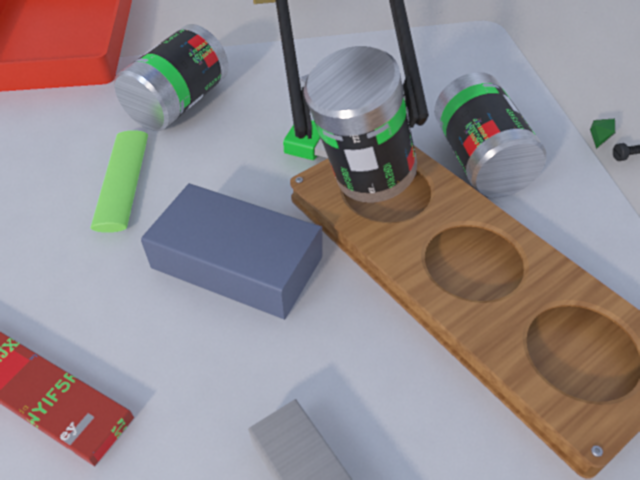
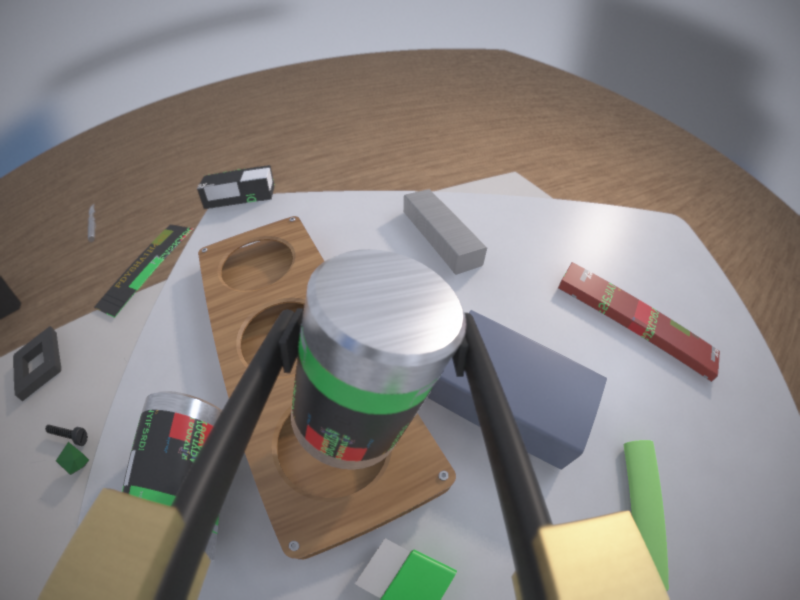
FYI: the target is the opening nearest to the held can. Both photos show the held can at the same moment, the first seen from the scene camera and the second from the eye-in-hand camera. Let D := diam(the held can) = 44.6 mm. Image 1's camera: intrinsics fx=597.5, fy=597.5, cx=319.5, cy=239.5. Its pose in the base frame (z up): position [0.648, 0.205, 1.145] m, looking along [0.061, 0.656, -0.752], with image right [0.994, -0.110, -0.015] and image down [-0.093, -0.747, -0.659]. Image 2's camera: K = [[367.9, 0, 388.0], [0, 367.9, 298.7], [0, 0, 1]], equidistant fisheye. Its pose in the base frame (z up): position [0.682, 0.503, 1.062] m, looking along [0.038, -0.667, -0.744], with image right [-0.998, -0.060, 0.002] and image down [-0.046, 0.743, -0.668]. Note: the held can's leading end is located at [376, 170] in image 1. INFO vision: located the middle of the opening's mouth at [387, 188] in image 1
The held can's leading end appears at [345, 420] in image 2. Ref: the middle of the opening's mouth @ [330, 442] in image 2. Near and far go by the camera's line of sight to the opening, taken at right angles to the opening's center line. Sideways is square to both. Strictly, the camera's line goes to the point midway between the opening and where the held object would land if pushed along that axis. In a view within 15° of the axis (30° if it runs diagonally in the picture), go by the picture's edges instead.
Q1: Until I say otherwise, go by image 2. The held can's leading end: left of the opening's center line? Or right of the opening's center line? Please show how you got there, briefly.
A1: Bottom at [345, 420], opening at [330, 442]
Gap along the axis ≈ 18.1 mm
Pushed straight in, it lands at [349, 436]
Its miss has a component of 19.9 px right
Scale that way ≈ 2.22 px/mm
Offset = 19.9 / 2.22 = 9.0 mm
Answer: right
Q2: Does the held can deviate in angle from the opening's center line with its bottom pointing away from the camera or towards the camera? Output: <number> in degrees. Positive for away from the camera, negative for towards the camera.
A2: -1
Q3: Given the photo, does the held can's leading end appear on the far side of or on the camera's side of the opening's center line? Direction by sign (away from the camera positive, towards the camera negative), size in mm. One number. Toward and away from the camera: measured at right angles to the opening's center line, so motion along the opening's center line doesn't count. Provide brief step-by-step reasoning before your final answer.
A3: Image 2: bottom at [345, 420], opening at [330, 442]
Image 1: bottom at [376, 170], opening at [387, 188]
Let g be the gap along the axis, d the offset away from image 2's camera, and s the offset to the right in image 2
s ≈ 9.0 mm
In image 2 it looks 6.4 mm out along the axis: 0.36 g + 0.93 d - 0.07 s = 6.4
In image 1 it looks 9.0 mm out along the axis: 0.72 g - 0.54 d - 0.43 s = 9.0
Solving: g = 18.2 mm, d = 0.5 mm
Answer: 0.5
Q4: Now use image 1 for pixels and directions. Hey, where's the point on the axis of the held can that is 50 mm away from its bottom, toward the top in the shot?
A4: [358, 107]
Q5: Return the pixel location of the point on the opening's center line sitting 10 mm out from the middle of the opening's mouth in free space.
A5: [388, 175]
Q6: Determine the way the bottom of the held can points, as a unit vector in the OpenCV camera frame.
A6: [0.25, 0.51, 0.82]
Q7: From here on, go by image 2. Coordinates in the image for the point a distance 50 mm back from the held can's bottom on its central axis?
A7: [374, 341]
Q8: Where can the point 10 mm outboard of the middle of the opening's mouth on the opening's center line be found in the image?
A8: [327, 434]
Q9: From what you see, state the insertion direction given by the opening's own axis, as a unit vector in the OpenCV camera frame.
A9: [0.00, 0.67, 0.74]
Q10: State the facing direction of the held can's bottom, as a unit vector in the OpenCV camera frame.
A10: [-0.26, 0.72, 0.64]
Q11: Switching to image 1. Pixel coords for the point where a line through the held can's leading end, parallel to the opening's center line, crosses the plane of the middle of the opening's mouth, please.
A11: [374, 194]
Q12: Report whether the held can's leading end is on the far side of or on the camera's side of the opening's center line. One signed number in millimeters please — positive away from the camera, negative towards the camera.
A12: -5.8
